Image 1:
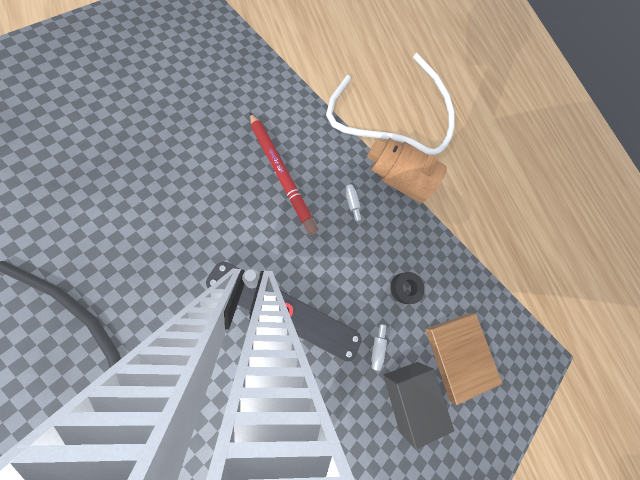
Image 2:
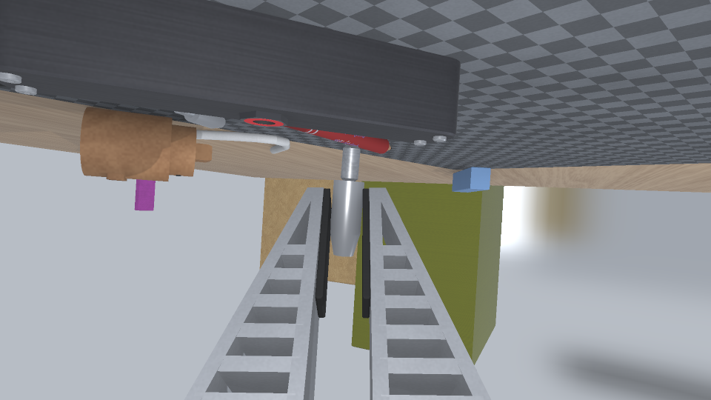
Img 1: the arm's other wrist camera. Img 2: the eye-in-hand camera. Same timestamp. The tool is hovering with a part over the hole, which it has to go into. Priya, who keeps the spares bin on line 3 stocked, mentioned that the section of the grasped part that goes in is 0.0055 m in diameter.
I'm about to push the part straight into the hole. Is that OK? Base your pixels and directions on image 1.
No. Swing the part's tail end 2.9° down in the image, pivoting on its tip. Move the part 23 mm right and 19 mm down in the image. Then push it straight in.
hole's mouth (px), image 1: [285, 310]
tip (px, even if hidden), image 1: [253, 282]
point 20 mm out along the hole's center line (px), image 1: [286, 312]
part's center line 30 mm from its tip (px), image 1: [250, 276]
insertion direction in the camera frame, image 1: [-0.19, 0.24, 0.95]
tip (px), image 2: [351, 146]
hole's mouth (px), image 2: [264, 122]
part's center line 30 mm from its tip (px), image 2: [344, 240]
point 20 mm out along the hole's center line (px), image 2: [259, 195]
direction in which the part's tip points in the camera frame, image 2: [0.08, -1.00, -0.05]
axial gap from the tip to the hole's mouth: 3 mm
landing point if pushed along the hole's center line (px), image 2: [352, 138]
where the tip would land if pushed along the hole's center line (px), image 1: [253, 283]
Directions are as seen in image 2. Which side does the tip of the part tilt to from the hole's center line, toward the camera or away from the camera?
toward
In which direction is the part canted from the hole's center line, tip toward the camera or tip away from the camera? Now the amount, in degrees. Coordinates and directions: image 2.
toward, 3.0°
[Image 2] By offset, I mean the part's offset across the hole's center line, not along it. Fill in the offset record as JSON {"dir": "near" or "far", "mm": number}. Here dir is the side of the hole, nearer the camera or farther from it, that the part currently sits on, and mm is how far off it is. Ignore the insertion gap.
{"dir": "far", "mm": 15}
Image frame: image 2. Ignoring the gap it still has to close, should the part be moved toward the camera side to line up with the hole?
Yes
